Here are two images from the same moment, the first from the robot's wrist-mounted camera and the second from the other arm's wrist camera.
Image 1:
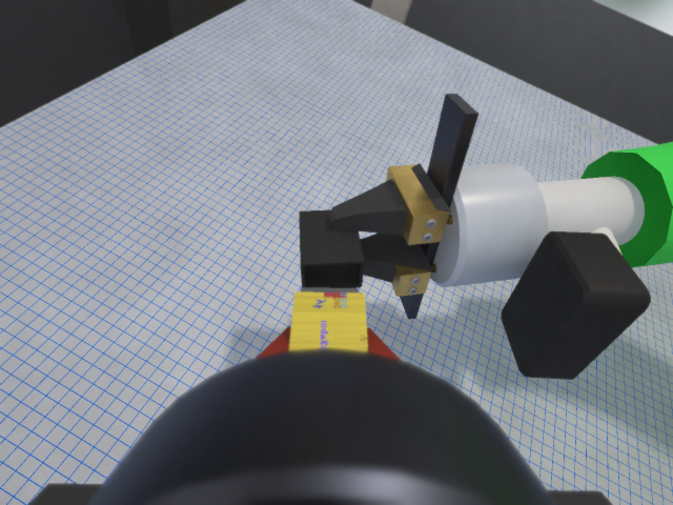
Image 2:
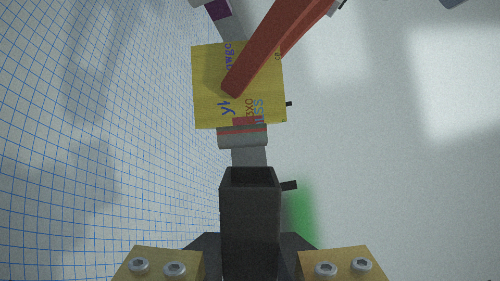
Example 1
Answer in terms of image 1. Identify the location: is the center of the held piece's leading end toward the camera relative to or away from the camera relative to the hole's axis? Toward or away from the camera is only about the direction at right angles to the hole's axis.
away

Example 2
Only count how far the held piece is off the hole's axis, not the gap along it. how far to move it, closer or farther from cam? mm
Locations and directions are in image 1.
closer, 1.9 mm

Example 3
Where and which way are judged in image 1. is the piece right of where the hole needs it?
no

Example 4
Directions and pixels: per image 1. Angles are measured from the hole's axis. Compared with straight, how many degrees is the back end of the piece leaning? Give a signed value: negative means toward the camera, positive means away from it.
+4°

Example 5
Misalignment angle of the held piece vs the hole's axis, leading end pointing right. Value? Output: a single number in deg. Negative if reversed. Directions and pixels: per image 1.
6

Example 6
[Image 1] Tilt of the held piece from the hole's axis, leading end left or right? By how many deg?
right, 6°
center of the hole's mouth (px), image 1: (332, 276)
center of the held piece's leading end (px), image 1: (329, 297)
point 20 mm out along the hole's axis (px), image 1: (336, 311)
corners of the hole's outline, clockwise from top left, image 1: (304, 266), (360, 263), (358, 286), (305, 288)
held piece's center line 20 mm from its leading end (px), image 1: (328, 337)
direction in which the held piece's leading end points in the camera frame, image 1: [0.01, -0.76, 0.65]
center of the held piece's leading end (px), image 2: (244, 145)
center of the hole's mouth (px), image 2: (249, 175)
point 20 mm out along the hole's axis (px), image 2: (249, 118)
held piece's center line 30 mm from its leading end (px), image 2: (237, 62)
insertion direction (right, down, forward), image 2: [0.00, 0.99, 0.13]
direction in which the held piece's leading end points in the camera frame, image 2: [0.08, 1.00, 0.04]
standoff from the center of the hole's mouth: 10.6 mm
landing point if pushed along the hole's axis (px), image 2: (244, 174)
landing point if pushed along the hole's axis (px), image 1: (327, 279)

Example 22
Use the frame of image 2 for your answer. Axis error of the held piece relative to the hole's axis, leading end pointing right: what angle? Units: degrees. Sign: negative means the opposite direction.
5
